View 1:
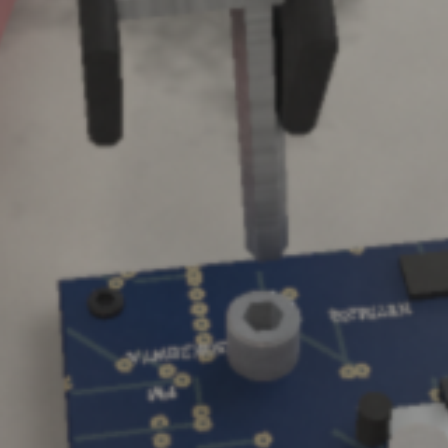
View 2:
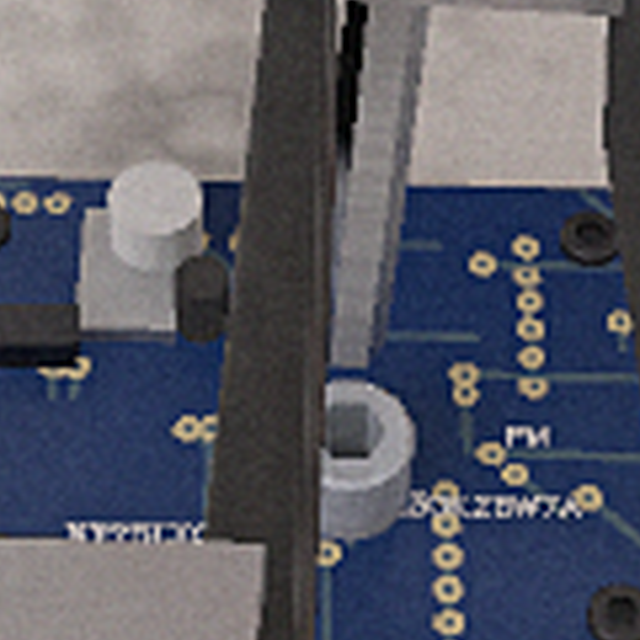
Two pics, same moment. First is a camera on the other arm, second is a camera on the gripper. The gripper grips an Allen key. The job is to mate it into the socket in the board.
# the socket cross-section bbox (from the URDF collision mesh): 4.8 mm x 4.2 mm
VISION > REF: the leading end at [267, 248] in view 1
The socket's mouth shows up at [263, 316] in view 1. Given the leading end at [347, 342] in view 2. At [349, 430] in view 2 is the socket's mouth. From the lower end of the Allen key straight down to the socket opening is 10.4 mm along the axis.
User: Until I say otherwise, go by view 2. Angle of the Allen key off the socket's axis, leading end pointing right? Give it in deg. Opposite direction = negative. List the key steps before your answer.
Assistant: Leading end at [347, 342]
30 mm back along its center line: [386, 13]
If it were straight, that would be at [362, 13]
The difference has a component of 24.3 px right
At about 18.85 px/mm, that's 24.3 / 18.85 = 1.3 mm
Its top leans asin(1.3 / 30) = 2° that way, so its leading end points left
Answer: -2
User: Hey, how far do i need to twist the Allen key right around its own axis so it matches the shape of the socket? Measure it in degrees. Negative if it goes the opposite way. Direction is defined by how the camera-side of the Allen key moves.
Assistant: 1
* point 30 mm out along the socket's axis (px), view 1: [265, 110]
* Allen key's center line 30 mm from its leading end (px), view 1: [256, 19]
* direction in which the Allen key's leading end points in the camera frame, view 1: [0.03, 0.66, 0.75]
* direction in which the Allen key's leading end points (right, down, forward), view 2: [-0.04, 0.70, 0.71]
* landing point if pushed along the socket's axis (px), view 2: [343, 437]
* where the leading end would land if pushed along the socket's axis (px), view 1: [266, 312]
